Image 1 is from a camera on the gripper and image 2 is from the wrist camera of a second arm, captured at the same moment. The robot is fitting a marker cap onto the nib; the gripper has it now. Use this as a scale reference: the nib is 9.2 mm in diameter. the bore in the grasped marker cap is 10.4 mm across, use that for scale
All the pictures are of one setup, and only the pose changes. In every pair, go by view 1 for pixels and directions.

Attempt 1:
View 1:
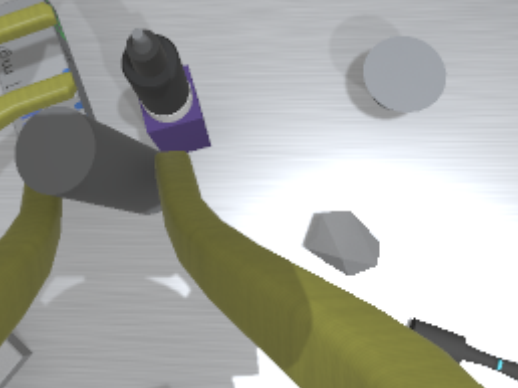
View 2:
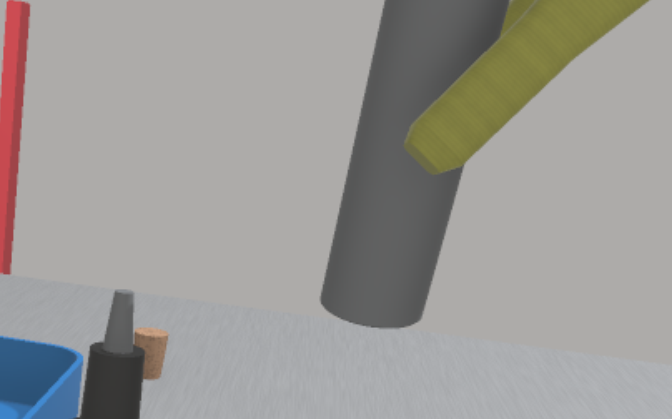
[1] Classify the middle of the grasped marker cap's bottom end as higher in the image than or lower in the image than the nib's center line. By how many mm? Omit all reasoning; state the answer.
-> 35 mm lower
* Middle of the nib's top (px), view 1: [137, 33]

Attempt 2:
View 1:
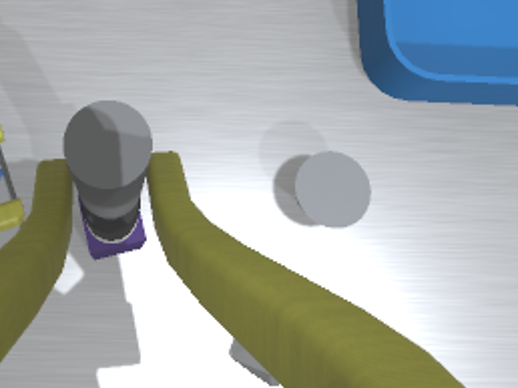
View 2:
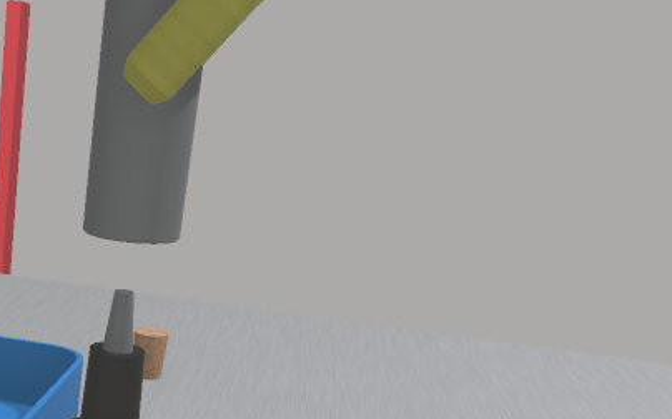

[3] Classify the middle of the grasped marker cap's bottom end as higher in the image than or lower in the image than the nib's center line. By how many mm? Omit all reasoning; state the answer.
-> 0 mm
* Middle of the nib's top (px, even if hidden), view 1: [110, 190]

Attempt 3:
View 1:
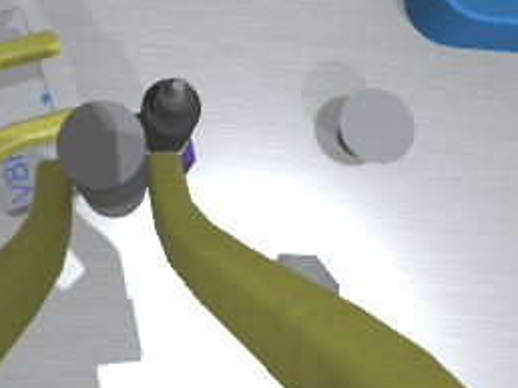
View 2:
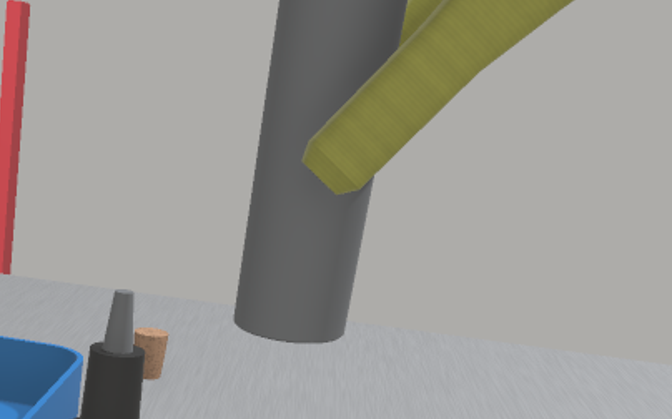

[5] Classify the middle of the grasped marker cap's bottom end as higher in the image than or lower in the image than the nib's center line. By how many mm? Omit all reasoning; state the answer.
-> 23 mm lower
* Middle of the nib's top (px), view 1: [178, 85]

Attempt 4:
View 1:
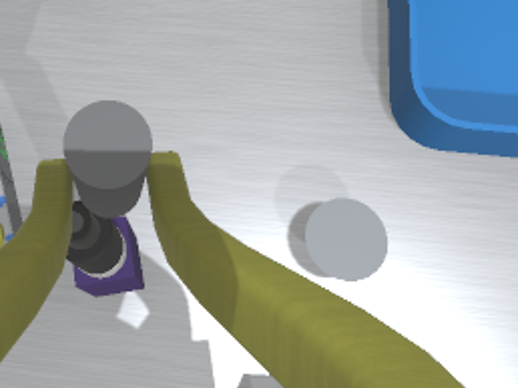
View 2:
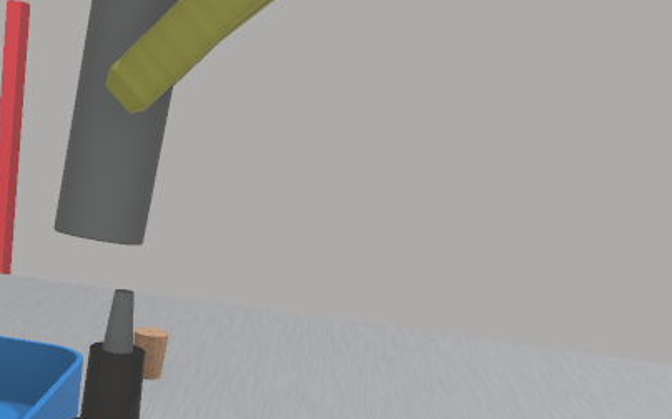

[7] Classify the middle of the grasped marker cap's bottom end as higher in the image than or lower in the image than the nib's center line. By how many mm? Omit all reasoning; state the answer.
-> 6 mm higher
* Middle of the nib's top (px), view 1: [67, 216]

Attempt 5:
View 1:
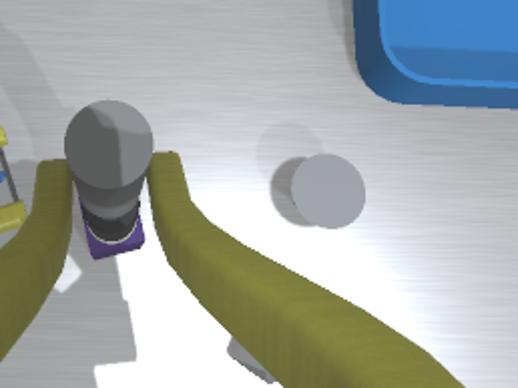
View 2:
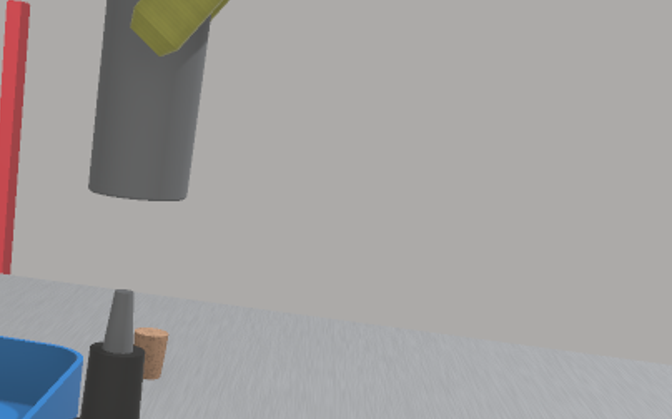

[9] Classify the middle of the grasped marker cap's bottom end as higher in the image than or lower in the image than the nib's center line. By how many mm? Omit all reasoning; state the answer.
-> 0 mm
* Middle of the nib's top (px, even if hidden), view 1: [110, 192]
